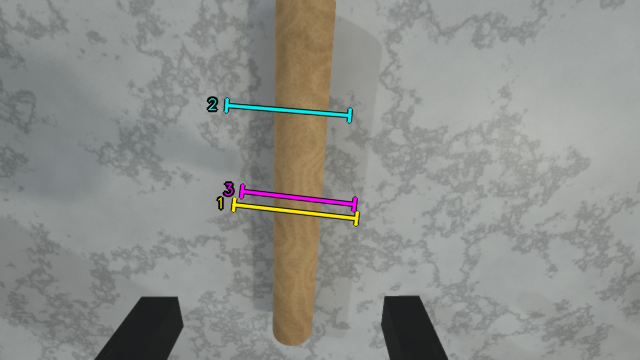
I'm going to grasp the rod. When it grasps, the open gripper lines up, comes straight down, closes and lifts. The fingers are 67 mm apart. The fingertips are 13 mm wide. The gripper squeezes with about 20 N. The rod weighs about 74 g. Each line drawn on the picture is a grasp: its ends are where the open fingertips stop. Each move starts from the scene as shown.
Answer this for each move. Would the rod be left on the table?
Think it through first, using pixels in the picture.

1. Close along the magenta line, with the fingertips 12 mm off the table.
Open fingertips: (242, 191) and (354, 204)
Way in: clear.
The fingers overlap it by 16 mm from their tips.
Width at the pads: 28 mm
Once gripped, the pads press on it head-on.
Weight: about 74 g
Center of mass: (297, 199), 1 mm horizontally from the middle of where it's gripped
The pads can hold that.
Answer: No

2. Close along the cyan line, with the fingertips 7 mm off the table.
Open fingertips: (226, 105) and (349, 115)
Way in: clear.
The fingers overlap it by 21 mm from their tips.
Width at the pads: 28 mm
Once gripped, the pads press on it head-on.
Weight: about 74 g
Center of mass: (297, 199), 50 mm horizontally from the middle of where it's gripped
The pads can hold that.
Answer: No
